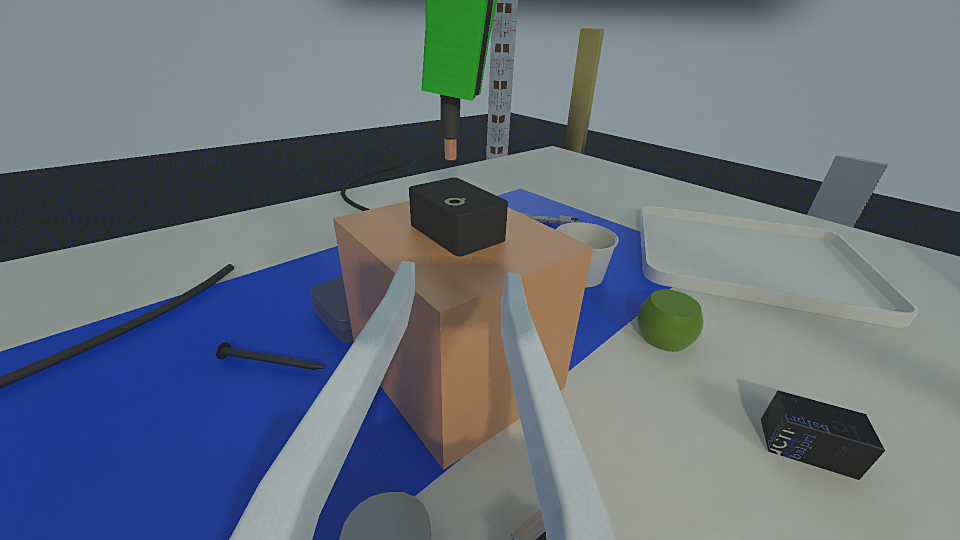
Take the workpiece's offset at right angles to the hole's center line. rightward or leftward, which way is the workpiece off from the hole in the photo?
leftward
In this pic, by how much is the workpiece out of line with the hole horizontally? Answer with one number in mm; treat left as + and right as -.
+2 mm
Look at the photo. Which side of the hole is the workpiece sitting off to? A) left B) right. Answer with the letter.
A
